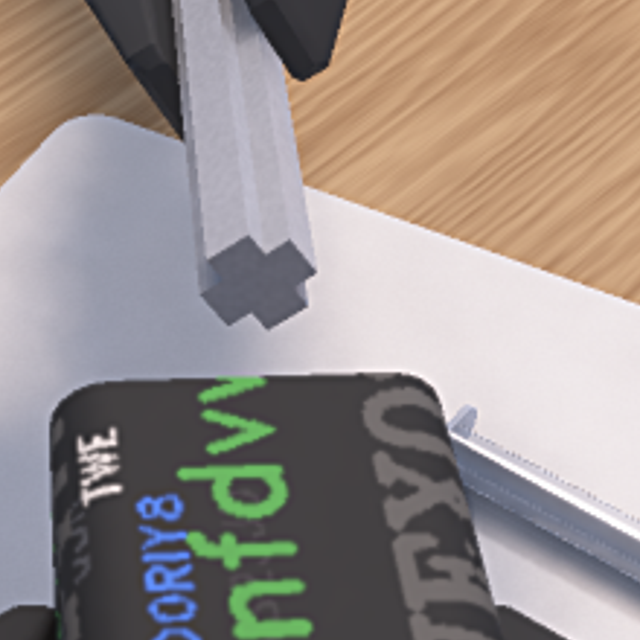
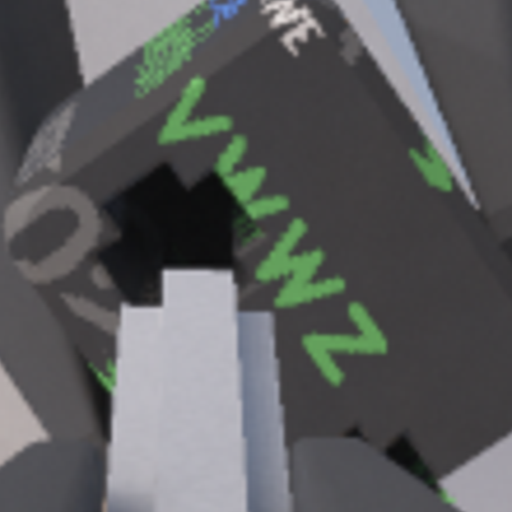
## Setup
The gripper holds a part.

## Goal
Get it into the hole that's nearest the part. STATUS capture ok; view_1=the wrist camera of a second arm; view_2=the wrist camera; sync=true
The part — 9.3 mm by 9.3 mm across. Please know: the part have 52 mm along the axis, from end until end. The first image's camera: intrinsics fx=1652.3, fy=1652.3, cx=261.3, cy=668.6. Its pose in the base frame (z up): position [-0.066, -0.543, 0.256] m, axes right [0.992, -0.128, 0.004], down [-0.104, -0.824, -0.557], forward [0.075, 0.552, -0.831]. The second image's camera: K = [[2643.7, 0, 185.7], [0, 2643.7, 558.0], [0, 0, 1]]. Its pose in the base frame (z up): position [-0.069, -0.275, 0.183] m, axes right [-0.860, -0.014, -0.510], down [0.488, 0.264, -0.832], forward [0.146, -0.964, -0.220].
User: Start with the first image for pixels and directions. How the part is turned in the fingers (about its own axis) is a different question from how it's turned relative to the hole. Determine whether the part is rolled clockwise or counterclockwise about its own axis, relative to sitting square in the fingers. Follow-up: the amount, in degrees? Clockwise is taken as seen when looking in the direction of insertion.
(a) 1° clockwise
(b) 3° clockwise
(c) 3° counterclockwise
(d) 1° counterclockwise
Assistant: b
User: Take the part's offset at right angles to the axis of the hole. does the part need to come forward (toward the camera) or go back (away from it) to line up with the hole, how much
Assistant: forward, 2 mm
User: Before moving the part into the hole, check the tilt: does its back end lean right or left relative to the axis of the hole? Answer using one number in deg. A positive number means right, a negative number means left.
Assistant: +2
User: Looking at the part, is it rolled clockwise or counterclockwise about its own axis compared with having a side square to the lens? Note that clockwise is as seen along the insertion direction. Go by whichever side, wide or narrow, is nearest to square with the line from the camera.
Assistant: clockwise
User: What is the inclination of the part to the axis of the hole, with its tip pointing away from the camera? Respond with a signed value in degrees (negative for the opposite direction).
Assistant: -5
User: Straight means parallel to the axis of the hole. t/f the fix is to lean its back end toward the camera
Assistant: true
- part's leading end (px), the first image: (258, 283)
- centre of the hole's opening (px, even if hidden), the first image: (292, 455)
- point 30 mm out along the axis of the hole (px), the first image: (244, 201)
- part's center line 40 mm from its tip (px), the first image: (226, 39)
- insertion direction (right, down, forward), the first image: [0.13, 0.81, -0.57]
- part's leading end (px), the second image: (194, 342)
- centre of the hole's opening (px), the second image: (178, 245)
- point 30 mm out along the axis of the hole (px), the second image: (176, 332)
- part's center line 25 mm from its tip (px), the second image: (196, 480)
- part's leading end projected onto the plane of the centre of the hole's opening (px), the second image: (193, 276)
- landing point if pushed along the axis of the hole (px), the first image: (294, 476)
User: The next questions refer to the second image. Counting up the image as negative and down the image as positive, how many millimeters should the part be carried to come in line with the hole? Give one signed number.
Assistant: -2 mm
